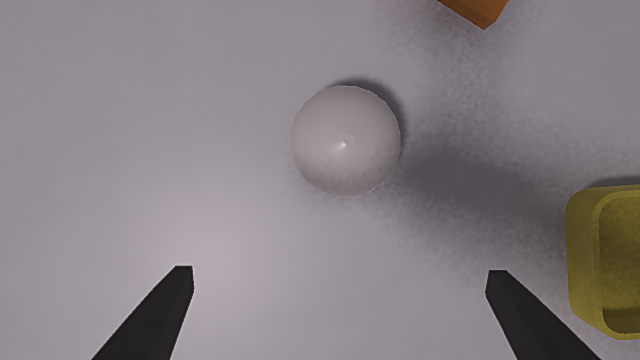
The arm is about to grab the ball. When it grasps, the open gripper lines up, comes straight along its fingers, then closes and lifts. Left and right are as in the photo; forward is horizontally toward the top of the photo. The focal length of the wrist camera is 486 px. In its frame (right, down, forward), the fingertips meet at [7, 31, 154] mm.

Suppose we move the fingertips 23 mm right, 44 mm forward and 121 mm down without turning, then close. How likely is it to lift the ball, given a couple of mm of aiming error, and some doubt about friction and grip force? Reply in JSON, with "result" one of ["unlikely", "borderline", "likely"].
{"result": "likely"}
